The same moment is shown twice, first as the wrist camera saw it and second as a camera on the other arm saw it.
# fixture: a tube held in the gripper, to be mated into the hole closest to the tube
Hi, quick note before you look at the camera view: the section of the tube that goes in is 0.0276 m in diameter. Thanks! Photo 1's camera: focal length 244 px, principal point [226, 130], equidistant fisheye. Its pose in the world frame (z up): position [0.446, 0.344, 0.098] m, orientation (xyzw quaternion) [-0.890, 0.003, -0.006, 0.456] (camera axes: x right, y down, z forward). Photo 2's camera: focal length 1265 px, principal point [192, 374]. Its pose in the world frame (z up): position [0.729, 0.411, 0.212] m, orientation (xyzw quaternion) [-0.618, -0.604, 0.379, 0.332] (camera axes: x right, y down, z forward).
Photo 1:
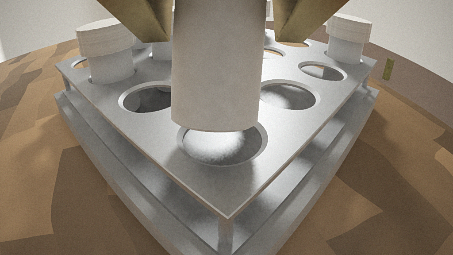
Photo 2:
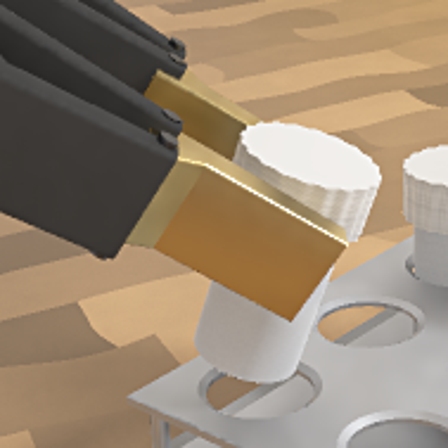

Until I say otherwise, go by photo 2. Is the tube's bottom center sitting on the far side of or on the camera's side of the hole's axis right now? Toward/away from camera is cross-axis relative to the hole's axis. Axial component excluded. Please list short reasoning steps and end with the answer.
Photo 2: bottom at [244, 354], hole at [259, 385]
Photo 1: bottom at [214, 120], hole at [222, 134]
Let g be the gap along the axis, d the offset away from photo 2's camera, and s the offset to the right in photo 2
s ≈ -3.6 mm
In photo 2 it looks 8.4 mm out along the axis: 0.86 g + 0.5 d = 8.4
In photo 1 it looks -2.6 mm across the axis (right is positive): -1.0 d = -2.6
Solving: g = 8.3 mm, d = 2.6 mm
Answer: Far side
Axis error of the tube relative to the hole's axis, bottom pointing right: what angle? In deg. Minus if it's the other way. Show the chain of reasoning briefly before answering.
Bottom at [244, 354]
50 mm back along its center line: [302, 181]
If it were straight, that would be at [234, 170]
The difference has a component of 67.6 px right
At about 4.22 px/mm, that's 67.6 / 4.22 = 16.0 mm
Its upper end leans asin(16.0 / 50) = 19° that way, so its bottom points left
Answer: -19
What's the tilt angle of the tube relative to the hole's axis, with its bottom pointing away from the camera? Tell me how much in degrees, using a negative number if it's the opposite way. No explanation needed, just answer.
+3
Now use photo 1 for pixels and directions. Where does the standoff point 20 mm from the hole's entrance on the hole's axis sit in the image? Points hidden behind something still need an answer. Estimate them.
[222, 82]
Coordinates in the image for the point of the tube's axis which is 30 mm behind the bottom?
[219, 25]
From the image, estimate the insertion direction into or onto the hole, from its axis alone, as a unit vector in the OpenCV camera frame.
[-0.01, 0.81, 0.58]
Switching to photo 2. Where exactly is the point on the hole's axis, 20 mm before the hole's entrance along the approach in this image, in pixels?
[256, 317]
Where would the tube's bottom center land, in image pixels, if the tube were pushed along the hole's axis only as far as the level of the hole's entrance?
[245, 381]
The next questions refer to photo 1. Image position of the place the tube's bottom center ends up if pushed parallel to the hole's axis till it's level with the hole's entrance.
[214, 141]
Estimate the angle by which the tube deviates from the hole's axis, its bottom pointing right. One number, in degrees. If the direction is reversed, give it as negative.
-4
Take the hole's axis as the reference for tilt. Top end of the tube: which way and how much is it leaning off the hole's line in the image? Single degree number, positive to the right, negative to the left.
4°
